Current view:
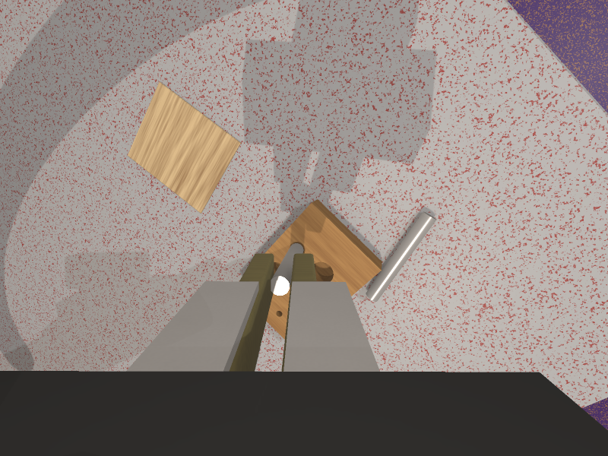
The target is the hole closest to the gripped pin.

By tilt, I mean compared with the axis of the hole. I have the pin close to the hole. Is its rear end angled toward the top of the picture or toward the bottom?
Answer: Top
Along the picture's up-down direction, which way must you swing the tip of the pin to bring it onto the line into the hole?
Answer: Upward
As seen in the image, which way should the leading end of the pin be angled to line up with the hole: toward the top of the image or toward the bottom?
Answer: top
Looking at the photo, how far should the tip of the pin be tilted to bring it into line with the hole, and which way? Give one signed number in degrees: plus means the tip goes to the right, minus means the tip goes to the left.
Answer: 10°
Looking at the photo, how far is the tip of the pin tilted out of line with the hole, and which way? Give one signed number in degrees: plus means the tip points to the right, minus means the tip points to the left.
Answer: -10°
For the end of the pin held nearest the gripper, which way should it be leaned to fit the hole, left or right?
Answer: left
